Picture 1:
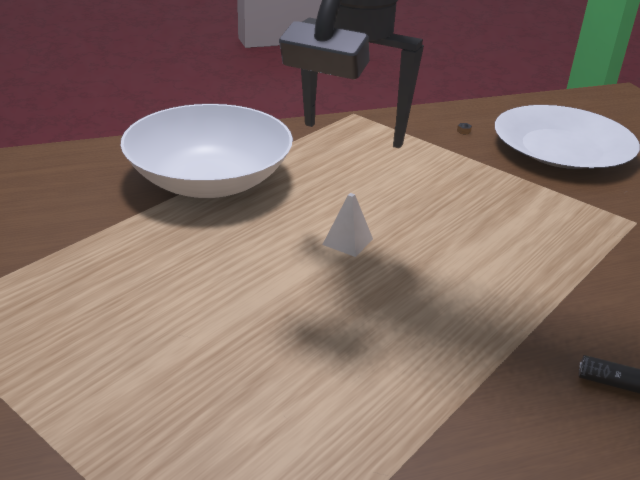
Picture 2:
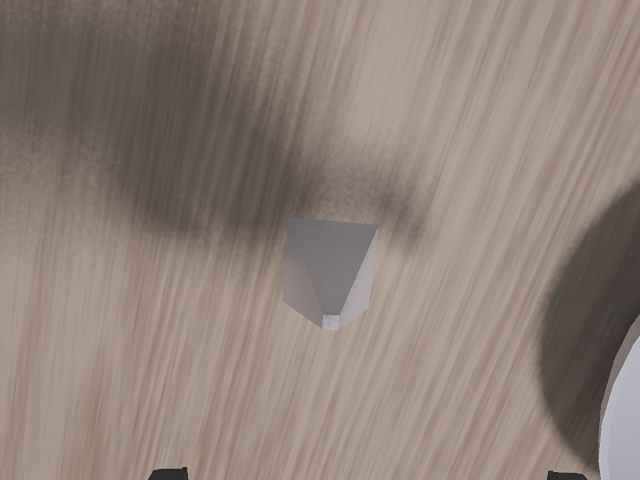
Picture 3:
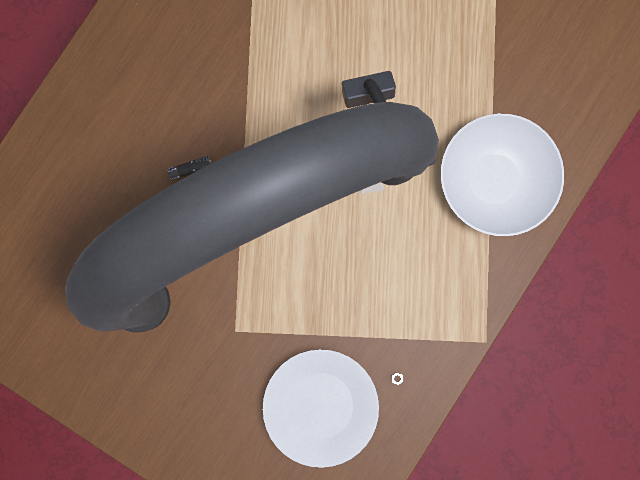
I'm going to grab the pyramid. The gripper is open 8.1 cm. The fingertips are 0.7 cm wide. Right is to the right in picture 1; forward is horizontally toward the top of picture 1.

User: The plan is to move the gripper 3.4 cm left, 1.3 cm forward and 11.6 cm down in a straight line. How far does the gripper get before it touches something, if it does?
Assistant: About 7.9 cm
